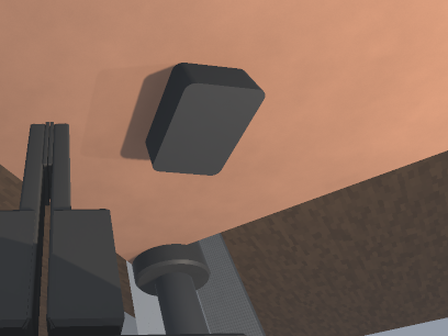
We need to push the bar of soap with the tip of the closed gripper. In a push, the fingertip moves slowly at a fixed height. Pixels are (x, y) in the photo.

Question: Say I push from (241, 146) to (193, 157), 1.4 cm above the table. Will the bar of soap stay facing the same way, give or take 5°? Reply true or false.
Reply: false
